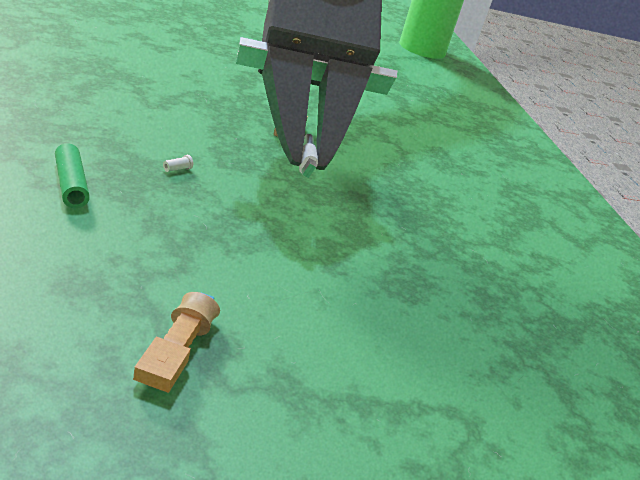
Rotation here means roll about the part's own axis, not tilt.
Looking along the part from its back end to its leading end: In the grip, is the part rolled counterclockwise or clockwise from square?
counterclockwise

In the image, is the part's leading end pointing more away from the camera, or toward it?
toward

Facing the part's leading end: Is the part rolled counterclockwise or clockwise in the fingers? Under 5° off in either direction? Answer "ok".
clockwise
